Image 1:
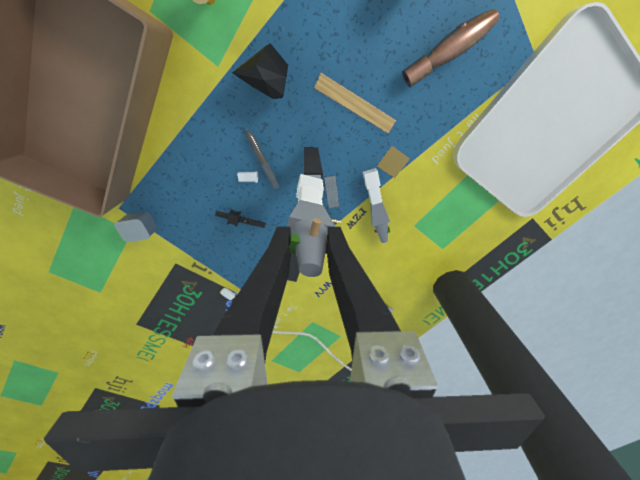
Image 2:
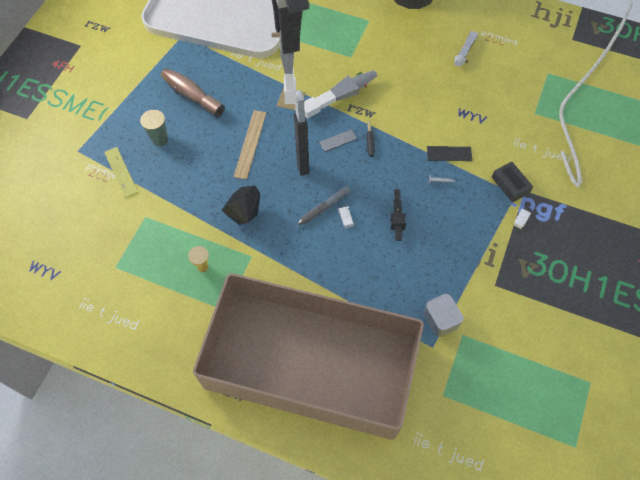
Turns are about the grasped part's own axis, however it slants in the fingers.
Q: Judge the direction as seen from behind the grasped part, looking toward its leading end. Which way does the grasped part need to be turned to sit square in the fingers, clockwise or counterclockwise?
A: counterclockwise
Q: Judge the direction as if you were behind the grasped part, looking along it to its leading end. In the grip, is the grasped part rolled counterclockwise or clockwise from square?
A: clockwise
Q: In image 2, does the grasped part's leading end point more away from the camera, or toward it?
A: away
